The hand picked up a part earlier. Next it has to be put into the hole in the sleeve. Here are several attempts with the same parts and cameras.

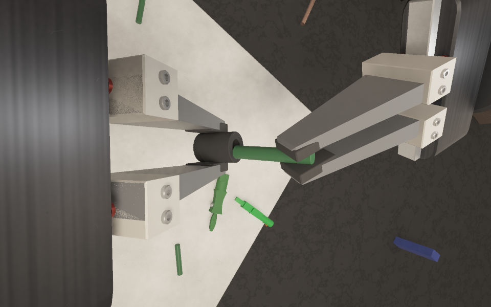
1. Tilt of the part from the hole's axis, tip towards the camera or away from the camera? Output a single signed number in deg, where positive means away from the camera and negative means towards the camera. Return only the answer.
4
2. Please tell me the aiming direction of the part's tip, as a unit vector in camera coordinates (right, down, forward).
[-0.86, -0.06, 0.51]
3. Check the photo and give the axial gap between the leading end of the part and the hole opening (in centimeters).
0.15

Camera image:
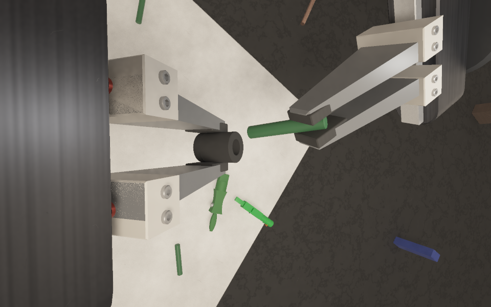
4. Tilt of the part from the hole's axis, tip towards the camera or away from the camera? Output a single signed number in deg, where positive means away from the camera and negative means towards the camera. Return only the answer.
4
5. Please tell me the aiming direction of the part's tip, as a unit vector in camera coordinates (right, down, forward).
[-0.86, 0.08, 0.50]
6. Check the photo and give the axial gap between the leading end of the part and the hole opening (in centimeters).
0.59

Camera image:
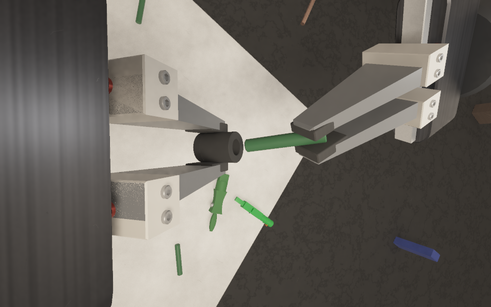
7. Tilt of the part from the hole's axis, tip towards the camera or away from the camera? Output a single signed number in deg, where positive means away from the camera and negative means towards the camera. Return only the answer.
-6
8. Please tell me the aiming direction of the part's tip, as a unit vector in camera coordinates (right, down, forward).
[-0.93, 0.12, 0.35]
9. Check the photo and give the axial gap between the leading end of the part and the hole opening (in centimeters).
0.57

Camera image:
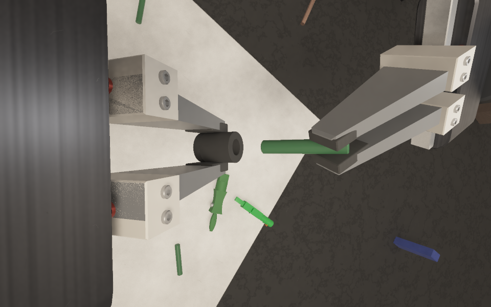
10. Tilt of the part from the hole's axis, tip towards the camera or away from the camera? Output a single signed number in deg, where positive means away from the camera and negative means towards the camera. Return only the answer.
0
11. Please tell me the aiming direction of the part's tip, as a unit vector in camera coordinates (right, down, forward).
[-0.90, 0.00, 0.44]
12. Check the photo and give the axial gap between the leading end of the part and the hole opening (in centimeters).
1.62

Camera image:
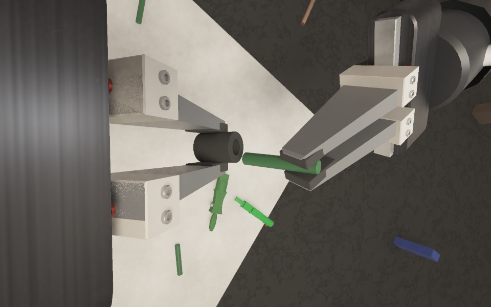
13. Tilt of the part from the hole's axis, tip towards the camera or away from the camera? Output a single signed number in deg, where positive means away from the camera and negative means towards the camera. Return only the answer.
6
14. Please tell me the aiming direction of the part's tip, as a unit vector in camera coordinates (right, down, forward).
[-0.84, -0.09, 0.53]
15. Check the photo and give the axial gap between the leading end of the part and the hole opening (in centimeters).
0.33

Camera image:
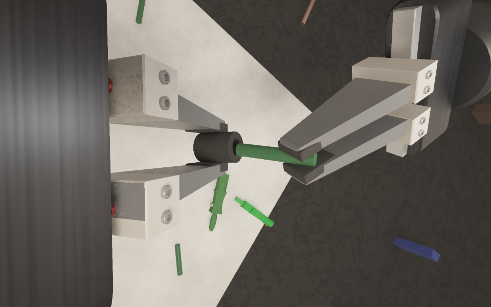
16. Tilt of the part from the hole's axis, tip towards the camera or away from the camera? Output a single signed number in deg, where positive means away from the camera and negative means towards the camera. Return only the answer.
-1
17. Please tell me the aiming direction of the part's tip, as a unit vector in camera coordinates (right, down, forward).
[-0.90, -0.12, 0.43]
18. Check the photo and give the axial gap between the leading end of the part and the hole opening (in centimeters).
0.17

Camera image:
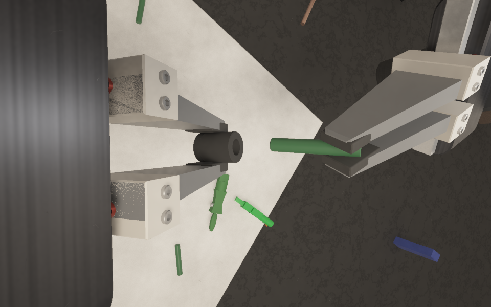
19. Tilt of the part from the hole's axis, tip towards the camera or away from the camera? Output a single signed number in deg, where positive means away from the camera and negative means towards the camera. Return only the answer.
-3
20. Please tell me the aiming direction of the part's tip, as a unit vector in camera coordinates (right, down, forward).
[-0.91, -0.07, 0.40]
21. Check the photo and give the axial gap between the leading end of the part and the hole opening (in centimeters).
2.15

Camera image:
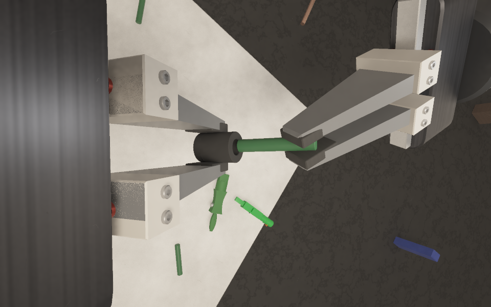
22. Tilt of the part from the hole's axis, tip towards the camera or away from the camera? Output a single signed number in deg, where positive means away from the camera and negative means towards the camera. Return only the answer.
-2
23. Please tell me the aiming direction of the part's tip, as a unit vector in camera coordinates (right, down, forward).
[-0.91, 0.02, 0.41]
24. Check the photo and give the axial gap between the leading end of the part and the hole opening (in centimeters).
0.09
